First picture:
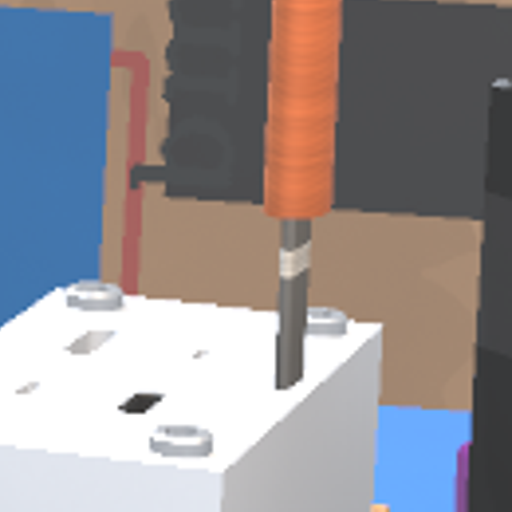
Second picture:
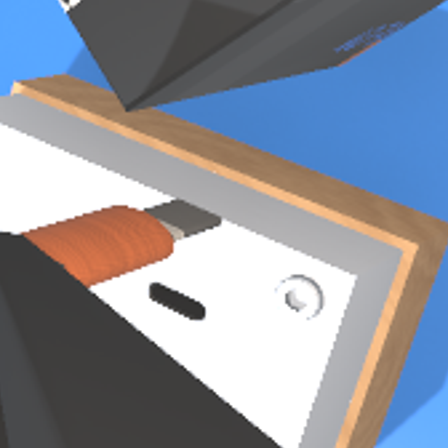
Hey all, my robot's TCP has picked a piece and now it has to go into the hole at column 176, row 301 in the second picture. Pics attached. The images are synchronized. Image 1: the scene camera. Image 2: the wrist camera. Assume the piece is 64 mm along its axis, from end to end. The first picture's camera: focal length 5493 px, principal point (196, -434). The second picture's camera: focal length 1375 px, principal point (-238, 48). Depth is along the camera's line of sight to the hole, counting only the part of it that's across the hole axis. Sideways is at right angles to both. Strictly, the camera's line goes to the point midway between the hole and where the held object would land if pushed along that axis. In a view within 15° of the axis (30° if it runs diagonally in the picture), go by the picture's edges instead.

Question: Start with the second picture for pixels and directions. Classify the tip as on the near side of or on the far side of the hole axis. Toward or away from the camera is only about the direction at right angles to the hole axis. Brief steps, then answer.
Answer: The second picture: tip at (198, 212), hole at (176, 301)
The first picture: tip at (288, 383), hole at (141, 402)
Let g be the gap along the axis, d the offset away from the second picture's camera, and s the offset downward in the second picture
s ≈ -9.8 mm
In the second picture it looks -8.0 mm out along the axis: 0.48 g + 0.88 d + 0.04 s = -8.0
In the first picture it looks 2.5 mm out along the axis: 0.97 g + 0.21 d - 0.12 s = 2.5
Solving: g = 3.7 mm, d = -10.6 mm
So: near side
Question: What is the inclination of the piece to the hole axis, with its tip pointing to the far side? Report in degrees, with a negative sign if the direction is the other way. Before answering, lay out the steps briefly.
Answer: If it were straight, the piece would be seen about 27° from end-on
It's seen about 29° from end-on
Its tail end leans 29 - 27 = 2° to the far side, so its tip points to the near side
So: -2
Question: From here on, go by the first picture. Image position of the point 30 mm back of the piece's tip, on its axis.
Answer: (304, 67)
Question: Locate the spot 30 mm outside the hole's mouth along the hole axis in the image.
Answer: (157, 91)
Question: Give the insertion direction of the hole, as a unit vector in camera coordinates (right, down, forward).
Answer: [-0.05, 0.99, 0.09]
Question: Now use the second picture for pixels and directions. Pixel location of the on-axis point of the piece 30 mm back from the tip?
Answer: (77, 252)
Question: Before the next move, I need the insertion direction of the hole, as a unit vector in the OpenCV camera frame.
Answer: [0.67, -0.07, 0.74]
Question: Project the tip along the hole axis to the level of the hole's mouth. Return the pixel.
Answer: (209, 208)
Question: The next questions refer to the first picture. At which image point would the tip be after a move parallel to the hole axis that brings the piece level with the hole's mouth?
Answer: (286, 421)
